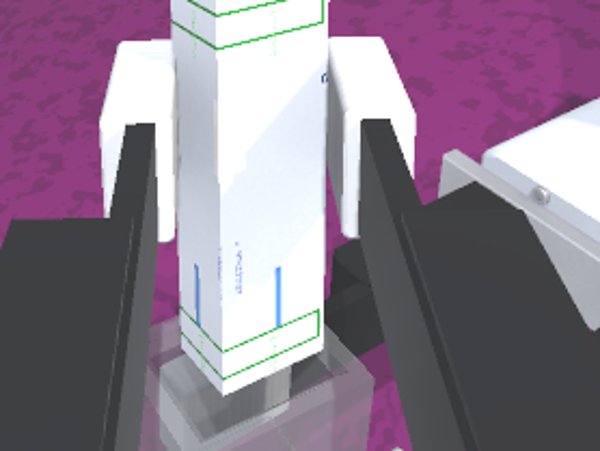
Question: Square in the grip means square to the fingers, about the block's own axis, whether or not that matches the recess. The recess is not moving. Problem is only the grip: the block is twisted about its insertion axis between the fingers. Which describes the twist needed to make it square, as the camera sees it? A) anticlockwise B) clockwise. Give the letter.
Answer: B
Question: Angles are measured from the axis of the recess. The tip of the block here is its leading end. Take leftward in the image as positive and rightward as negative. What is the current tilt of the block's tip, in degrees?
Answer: -3.2°
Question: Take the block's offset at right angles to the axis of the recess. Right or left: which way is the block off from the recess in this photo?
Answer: It's off to the right.
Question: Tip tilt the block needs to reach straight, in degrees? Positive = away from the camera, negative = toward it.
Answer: +5.4°
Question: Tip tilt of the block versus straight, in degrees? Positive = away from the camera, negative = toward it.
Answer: -5.4°
